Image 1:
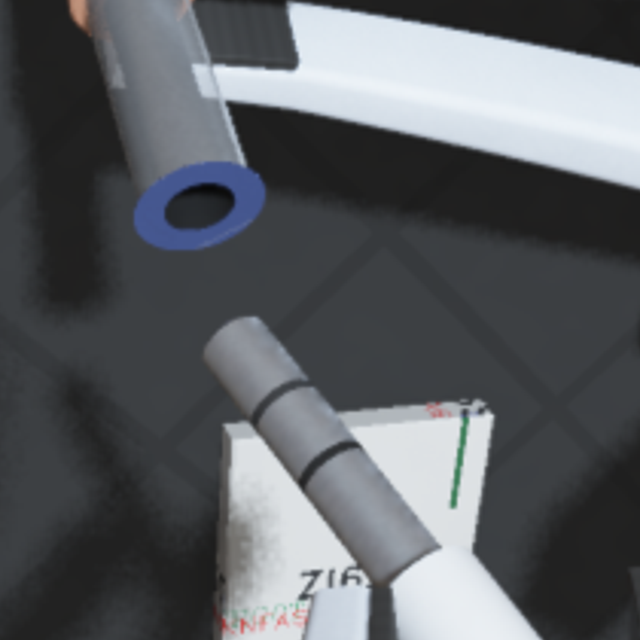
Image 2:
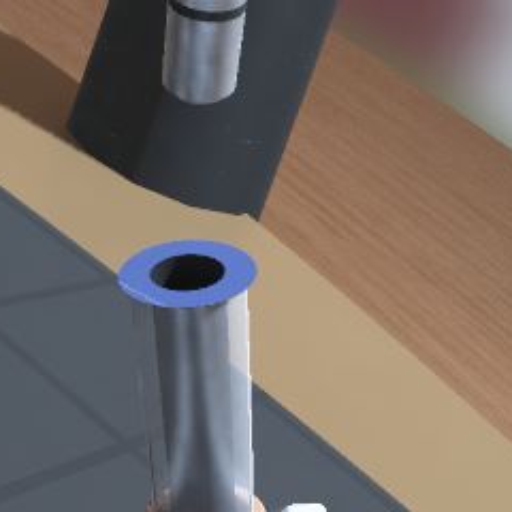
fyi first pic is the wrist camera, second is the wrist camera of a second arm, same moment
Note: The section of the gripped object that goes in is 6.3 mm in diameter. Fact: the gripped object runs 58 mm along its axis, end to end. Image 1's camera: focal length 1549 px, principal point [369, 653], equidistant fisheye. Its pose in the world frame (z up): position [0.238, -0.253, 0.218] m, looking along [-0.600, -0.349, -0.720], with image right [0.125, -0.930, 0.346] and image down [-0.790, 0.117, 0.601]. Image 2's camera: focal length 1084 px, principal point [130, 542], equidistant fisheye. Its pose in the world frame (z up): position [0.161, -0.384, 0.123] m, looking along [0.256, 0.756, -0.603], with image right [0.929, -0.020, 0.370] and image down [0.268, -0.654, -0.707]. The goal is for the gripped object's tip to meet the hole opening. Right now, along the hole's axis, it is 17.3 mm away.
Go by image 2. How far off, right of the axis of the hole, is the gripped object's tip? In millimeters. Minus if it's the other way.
+2.1
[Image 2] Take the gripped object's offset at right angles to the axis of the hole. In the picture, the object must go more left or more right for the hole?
More left
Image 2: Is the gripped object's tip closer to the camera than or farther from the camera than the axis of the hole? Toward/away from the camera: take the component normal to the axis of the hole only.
Farther
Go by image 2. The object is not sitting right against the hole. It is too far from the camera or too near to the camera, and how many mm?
Too far from the camera, by 2.0 mm.
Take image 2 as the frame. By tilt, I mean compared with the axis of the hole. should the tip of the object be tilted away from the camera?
no
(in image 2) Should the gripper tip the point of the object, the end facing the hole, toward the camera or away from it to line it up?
Toward the camera
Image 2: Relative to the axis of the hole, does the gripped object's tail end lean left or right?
Right
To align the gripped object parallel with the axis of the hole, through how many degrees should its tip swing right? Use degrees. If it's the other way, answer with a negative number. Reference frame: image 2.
+8
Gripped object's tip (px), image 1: [228, 336]
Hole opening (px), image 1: [199, 206]
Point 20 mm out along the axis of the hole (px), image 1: [251, 373]
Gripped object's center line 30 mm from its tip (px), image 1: [422, 585]
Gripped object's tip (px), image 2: [197, 89]
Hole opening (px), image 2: [187, 272]
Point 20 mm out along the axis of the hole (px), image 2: [171, 69]
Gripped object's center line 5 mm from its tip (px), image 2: [202, 42]
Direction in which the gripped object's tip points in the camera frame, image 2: [-0.04, 0.52, 0.86]
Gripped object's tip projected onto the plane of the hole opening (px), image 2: [209, 260]
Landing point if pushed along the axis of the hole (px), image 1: [184, 193]
